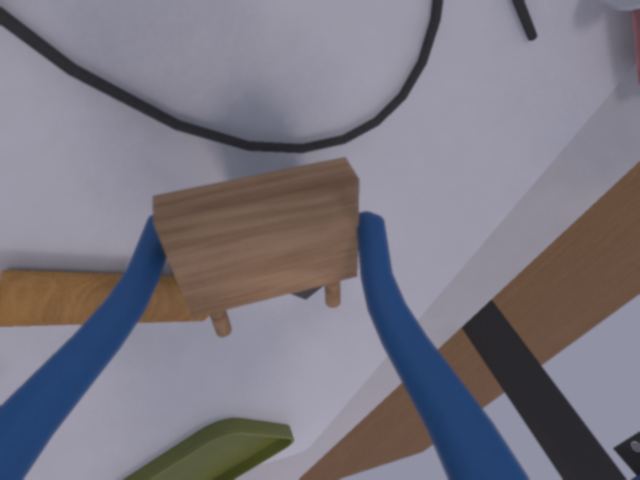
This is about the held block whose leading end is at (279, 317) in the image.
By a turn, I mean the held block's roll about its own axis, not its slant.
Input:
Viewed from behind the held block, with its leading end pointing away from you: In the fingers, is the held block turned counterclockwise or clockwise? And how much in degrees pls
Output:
16° counterclockwise
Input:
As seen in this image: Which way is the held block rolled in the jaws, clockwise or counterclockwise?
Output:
Counterclockwise
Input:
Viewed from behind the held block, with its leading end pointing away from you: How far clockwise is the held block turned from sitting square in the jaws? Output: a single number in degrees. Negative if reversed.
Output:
-16
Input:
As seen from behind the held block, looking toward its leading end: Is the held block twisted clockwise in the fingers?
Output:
No
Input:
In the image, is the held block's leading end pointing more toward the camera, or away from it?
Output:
Away
